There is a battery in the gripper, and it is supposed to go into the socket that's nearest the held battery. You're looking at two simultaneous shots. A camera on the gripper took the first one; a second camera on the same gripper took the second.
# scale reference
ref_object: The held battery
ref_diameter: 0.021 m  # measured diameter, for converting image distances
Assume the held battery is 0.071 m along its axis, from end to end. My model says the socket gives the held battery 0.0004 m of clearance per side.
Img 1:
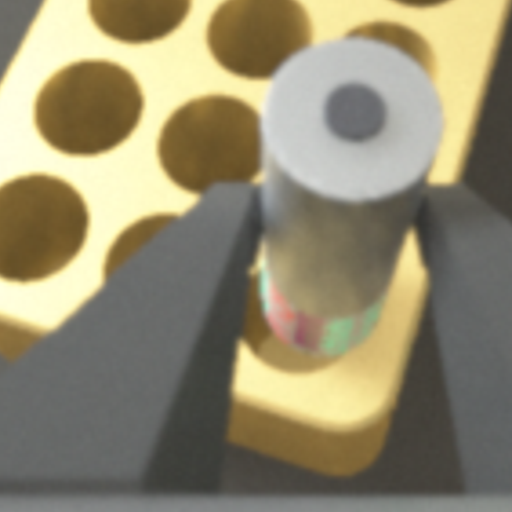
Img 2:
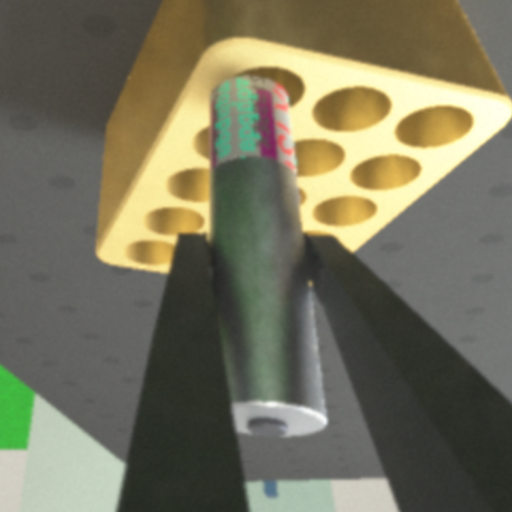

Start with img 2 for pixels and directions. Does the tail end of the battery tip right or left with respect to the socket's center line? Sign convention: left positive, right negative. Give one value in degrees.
3

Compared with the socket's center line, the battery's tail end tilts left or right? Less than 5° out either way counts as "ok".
ok
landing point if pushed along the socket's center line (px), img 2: (247, 97)
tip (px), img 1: (323, 297)

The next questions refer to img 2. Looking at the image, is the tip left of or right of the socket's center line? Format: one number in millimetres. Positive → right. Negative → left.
-4.7

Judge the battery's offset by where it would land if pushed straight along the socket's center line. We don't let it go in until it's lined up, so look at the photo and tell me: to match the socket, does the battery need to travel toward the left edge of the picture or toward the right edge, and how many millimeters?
Toward the right edge, 4.7 mm
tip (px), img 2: (247, 99)
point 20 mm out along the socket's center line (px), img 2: (275, 159)
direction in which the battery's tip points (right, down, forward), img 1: [-0.06, 0.44, 0.90]
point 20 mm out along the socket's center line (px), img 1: (295, 276)
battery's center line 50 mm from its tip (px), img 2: (259, 301)
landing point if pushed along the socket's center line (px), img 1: (323, 298)
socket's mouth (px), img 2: (264, 91)
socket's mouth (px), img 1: (298, 312)
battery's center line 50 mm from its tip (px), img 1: (342, 184)
